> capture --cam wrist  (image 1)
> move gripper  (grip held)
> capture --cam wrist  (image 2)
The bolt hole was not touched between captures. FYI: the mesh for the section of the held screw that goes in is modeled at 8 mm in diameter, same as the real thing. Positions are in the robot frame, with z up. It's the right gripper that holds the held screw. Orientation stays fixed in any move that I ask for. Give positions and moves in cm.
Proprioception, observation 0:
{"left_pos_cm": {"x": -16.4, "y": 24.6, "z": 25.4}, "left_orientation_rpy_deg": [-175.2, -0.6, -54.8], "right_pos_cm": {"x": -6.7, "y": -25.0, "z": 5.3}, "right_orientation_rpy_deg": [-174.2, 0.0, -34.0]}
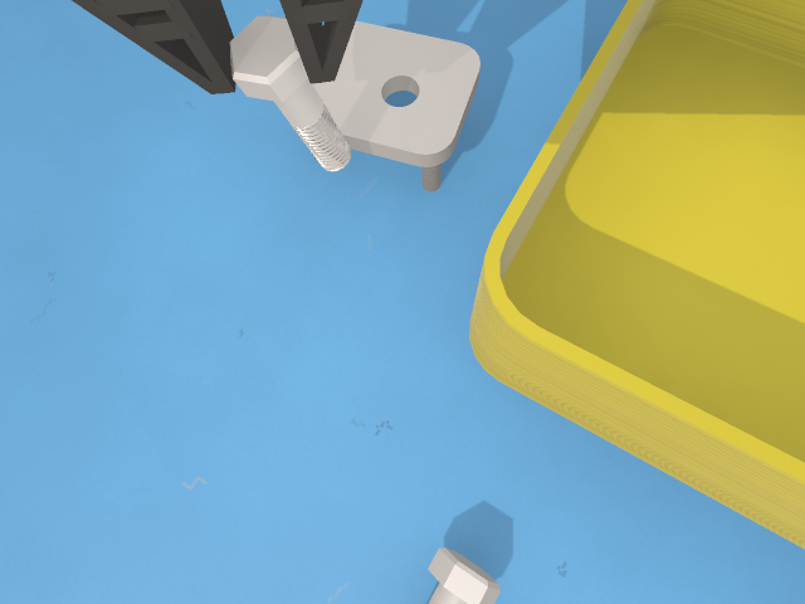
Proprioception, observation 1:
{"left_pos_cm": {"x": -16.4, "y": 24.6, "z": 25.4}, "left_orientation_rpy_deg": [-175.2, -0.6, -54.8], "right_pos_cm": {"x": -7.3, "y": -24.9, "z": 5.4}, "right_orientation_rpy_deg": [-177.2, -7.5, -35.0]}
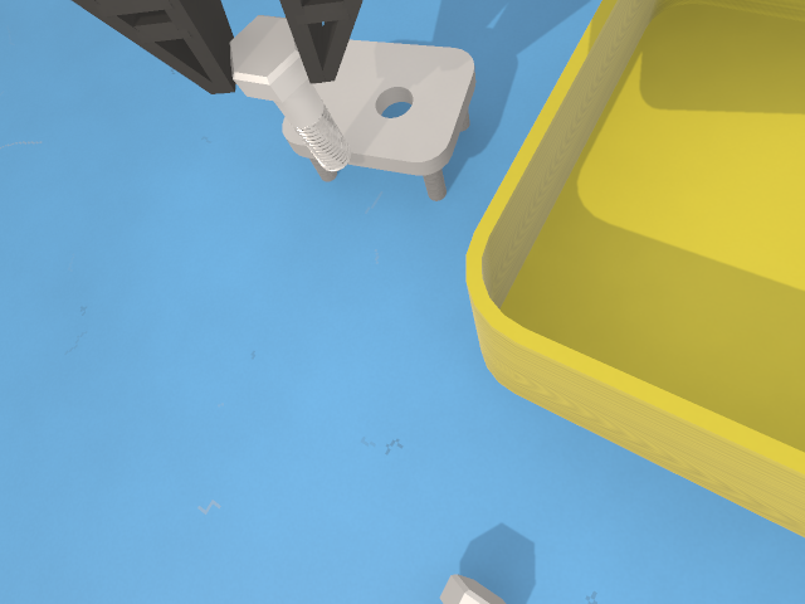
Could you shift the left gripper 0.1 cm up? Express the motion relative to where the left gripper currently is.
{"x": 0.0, "y": 0.0, "z": 0.1}
